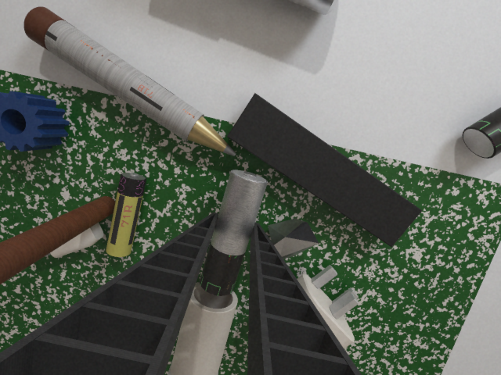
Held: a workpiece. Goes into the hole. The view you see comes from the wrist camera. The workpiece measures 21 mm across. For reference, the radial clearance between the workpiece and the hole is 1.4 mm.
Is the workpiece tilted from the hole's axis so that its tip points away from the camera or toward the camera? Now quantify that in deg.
1° away

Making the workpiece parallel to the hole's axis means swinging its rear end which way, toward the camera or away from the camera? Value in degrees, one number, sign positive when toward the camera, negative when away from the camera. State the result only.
-1

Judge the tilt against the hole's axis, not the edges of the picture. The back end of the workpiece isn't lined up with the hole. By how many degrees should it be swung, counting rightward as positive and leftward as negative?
-2°

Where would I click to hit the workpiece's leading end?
[216, 284]

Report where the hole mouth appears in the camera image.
[213, 295]

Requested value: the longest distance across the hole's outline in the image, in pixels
40

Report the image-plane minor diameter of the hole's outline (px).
24

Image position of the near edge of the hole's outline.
[210, 307]

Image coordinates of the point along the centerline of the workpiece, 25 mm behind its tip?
[227, 248]

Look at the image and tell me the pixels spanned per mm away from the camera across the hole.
1.0

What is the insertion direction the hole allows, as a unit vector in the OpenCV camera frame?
[-0.25, 0.95, 0.20]

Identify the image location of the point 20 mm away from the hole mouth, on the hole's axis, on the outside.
[221, 265]

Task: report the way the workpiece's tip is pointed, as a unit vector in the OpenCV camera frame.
[-0.29, 0.93, 0.23]

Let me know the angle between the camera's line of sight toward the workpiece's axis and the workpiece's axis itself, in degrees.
56

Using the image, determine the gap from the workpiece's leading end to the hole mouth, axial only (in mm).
6

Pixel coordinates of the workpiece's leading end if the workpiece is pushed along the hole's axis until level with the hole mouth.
[214, 293]

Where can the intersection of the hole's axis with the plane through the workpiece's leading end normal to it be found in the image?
[215, 286]
